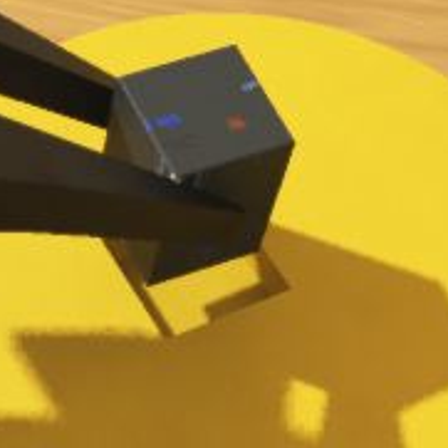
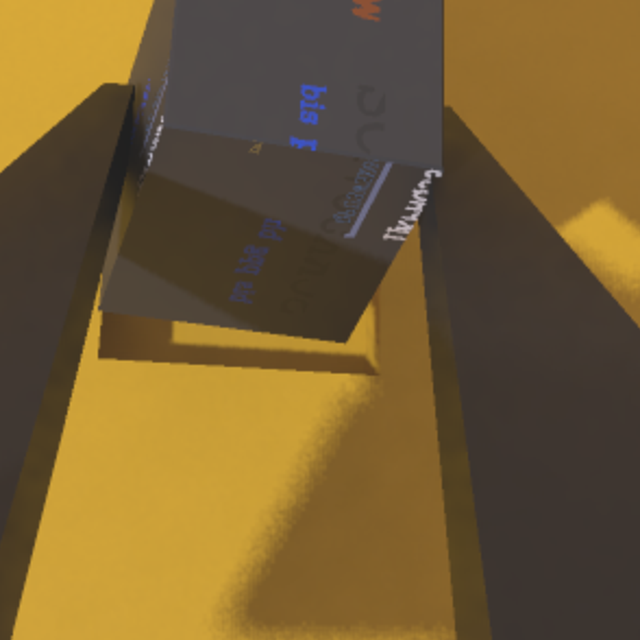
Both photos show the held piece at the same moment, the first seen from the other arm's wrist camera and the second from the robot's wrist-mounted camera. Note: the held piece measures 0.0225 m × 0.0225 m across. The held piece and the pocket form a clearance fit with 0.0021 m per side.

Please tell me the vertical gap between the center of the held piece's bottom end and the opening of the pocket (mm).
11 mm
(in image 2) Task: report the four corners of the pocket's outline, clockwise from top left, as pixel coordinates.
(120, 109), (382, 131), (379, 375), (97, 358)
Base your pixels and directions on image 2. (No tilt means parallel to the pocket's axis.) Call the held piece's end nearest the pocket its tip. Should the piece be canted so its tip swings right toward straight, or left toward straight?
Right
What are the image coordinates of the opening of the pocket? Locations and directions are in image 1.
(194, 262)
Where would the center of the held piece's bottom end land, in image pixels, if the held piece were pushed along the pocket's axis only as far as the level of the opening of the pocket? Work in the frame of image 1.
(173, 259)
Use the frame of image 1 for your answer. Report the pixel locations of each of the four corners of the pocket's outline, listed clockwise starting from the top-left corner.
(99, 237), (223, 190), (291, 289), (164, 339)
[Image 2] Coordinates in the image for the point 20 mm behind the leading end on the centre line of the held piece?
(280, 104)
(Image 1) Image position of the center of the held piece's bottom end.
(176, 222)
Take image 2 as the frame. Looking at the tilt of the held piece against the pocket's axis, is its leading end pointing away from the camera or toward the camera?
Toward
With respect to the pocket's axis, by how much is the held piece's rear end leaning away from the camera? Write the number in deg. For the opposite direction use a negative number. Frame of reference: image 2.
5
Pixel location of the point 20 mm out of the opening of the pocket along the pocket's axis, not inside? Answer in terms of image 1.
(201, 190)
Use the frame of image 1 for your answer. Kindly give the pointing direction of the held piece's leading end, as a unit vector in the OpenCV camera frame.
[-0.11, 0.45, 0.89]
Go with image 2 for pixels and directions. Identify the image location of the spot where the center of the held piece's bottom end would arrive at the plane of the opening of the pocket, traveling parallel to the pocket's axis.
(220, 267)
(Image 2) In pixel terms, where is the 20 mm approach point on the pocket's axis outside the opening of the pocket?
(271, 142)
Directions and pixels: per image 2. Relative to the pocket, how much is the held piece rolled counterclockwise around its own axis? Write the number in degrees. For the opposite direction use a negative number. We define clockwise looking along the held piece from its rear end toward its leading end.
-1
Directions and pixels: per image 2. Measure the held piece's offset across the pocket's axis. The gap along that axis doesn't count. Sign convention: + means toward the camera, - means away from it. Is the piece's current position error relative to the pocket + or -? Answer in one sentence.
The error is +.
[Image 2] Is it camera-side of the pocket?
Yes.
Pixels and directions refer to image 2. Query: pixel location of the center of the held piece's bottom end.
(231, 219)
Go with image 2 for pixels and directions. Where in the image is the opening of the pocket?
(247, 239)
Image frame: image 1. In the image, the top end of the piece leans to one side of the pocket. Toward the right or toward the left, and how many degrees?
Toward the right, 6°
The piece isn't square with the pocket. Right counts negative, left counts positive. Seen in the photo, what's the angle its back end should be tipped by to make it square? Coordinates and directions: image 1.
6°
